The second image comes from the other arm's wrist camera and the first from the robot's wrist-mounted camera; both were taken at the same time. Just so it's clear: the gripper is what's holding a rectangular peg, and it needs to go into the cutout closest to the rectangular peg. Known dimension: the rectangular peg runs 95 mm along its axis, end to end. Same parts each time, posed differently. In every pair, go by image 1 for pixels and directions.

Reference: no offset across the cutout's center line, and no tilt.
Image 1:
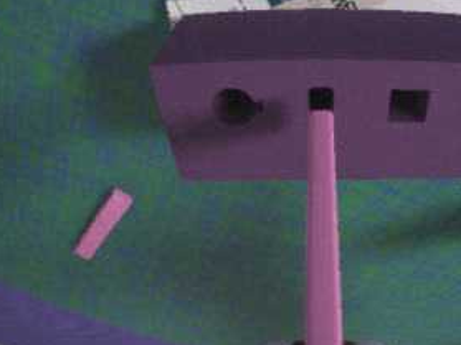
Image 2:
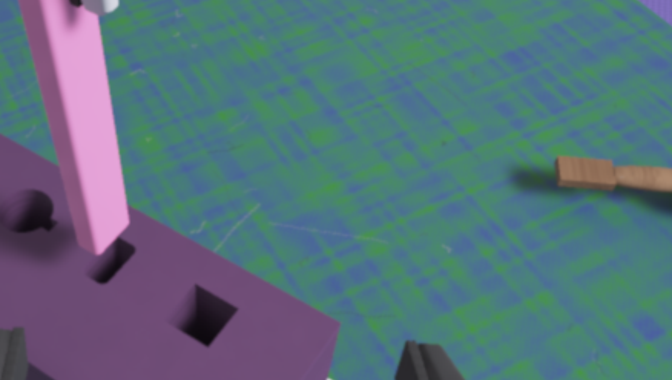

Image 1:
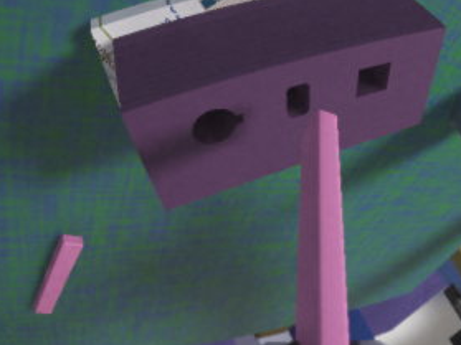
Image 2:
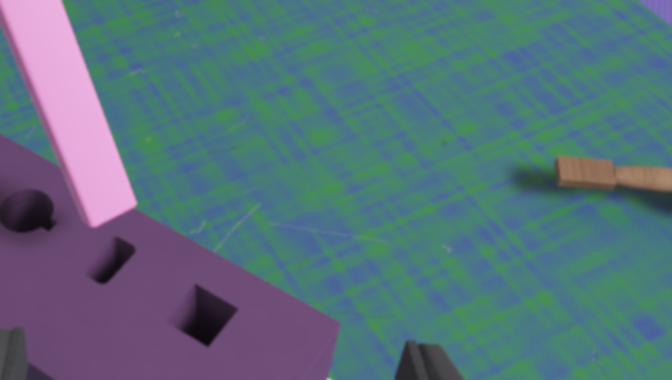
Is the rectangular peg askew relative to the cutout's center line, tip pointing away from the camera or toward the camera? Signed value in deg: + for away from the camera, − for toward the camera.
18.5
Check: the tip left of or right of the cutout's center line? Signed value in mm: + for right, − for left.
1
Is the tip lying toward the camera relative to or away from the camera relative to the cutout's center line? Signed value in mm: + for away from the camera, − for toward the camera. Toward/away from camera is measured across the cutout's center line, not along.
-3
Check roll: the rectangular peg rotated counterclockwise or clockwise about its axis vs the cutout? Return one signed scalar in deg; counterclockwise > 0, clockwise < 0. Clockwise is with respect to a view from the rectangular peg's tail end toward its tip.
-22.6
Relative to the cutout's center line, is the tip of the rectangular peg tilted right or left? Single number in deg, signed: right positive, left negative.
19.1
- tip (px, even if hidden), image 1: [319, 126]
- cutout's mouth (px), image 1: [298, 101]
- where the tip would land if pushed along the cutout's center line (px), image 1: [298, 94]
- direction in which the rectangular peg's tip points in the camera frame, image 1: [-0.03, -0.69, 0.73]

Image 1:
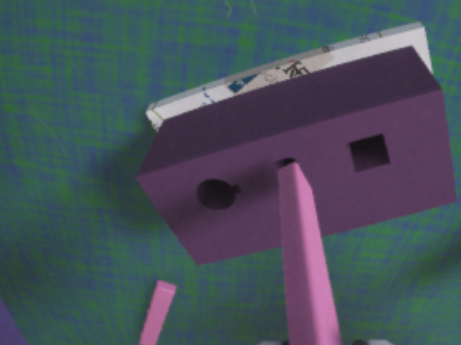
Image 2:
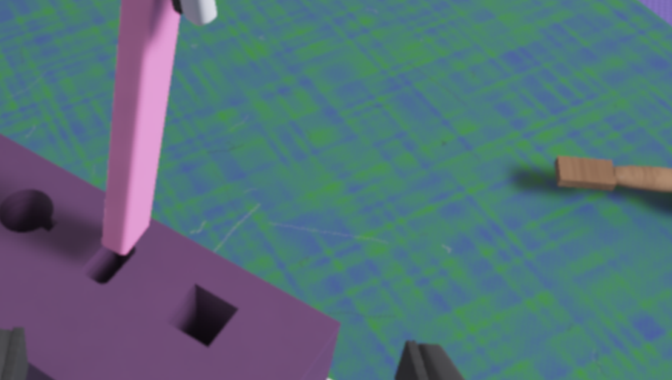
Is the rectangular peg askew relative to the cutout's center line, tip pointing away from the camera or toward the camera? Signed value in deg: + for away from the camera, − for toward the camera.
9.6
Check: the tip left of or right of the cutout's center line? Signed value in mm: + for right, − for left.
2
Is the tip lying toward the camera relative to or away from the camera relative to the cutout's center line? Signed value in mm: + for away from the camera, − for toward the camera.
-5
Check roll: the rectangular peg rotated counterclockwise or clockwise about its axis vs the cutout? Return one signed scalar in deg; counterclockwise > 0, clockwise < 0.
7.6
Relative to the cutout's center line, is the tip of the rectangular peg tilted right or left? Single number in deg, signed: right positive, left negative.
-3.1
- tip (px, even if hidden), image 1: [295, 180]
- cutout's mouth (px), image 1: [289, 174]
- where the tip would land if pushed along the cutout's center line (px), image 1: [295, 164]
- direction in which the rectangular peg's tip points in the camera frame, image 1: [-0.14, -0.45, 0.88]

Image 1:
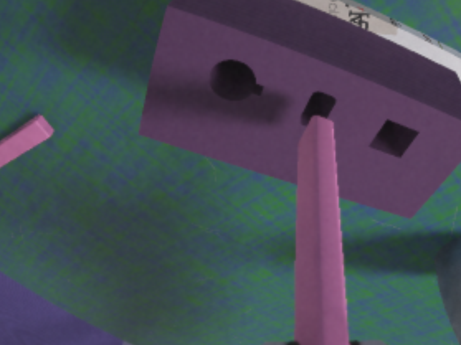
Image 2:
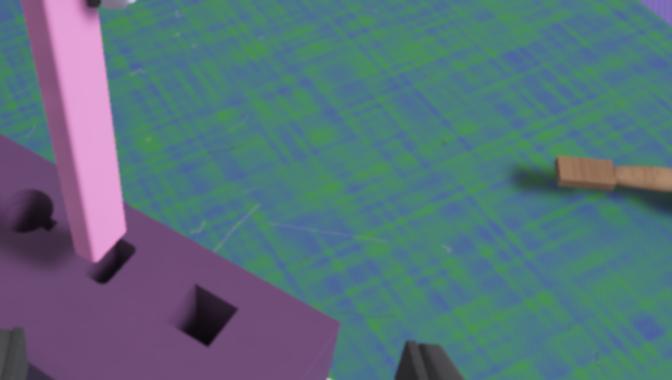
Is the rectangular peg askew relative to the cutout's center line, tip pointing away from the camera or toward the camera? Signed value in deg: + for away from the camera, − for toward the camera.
1.3
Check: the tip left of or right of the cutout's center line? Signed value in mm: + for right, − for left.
-1
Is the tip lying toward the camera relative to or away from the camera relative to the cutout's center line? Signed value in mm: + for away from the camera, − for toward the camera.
2
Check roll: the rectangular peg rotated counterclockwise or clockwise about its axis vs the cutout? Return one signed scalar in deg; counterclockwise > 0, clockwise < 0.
0.7
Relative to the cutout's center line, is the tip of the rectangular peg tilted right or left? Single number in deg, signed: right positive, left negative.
-0.7
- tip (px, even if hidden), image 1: [315, 132]
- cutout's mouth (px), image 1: [317, 110]
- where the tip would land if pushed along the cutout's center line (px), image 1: [315, 114]
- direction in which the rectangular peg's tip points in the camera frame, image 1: [-0.05, -0.66, 0.75]
